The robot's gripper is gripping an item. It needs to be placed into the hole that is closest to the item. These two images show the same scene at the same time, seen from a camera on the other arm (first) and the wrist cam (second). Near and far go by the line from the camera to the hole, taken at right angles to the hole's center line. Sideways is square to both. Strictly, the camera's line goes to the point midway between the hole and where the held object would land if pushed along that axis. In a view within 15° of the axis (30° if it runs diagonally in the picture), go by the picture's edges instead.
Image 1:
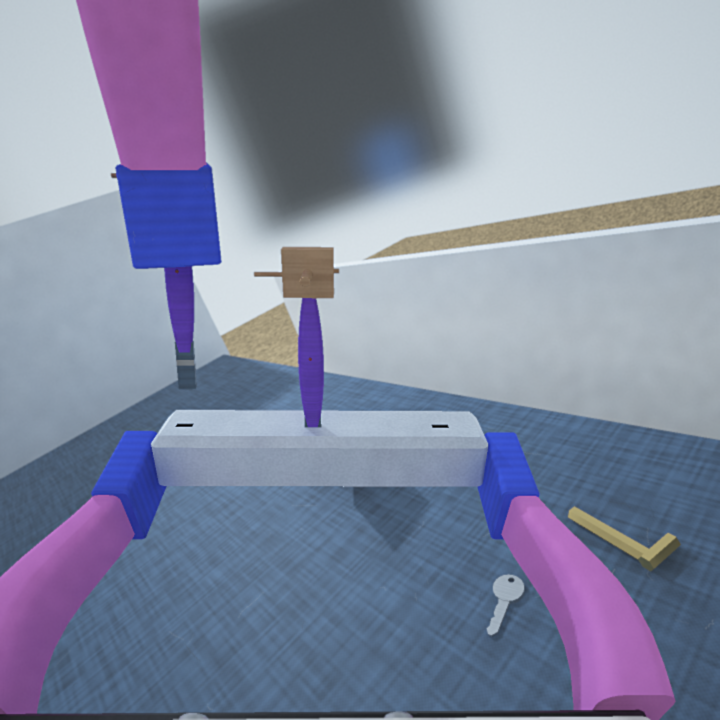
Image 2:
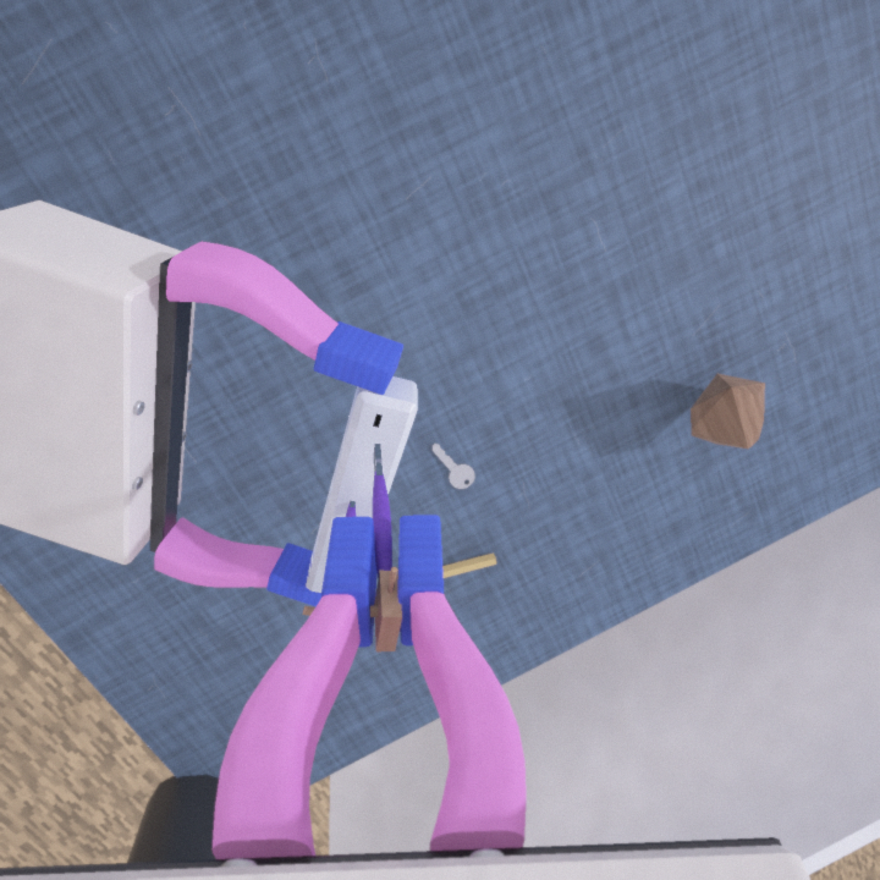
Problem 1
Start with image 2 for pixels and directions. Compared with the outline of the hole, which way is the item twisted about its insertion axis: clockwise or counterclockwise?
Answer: It's twisted counterclockwise.

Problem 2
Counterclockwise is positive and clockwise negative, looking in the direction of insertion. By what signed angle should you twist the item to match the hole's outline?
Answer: -8°

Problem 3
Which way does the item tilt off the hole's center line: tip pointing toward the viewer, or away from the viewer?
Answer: Toward

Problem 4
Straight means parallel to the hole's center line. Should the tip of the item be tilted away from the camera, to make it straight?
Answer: Yes

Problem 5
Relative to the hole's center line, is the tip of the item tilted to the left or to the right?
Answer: Left

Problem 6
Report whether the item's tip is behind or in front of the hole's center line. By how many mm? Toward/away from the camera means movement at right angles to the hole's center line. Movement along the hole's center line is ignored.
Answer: Behind, 2.4 mm

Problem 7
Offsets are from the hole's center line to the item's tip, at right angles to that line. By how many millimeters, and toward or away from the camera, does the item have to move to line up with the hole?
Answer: 2.4 mm toward the camera.

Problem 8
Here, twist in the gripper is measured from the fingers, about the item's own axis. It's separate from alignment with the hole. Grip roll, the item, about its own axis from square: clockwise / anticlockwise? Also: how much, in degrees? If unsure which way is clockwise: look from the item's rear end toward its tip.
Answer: Clockwise, 9°
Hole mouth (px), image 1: (184, 425)
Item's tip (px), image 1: (187, 388)
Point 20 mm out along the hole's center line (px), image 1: (175, 364)
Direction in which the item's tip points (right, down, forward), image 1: [-0.04, 0.95, 0.31]
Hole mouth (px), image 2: (377, 420)
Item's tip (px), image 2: (376, 449)
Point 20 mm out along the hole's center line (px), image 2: (374, 459)
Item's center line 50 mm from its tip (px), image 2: (385, 582)
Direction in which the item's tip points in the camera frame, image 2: [-0.12, -0.63, 0.77]
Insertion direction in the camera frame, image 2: [-0.04, -0.59, 0.81]
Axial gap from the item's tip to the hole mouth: 12.0 mm
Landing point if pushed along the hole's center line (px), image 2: (378, 426)
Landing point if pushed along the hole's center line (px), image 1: (193, 423)
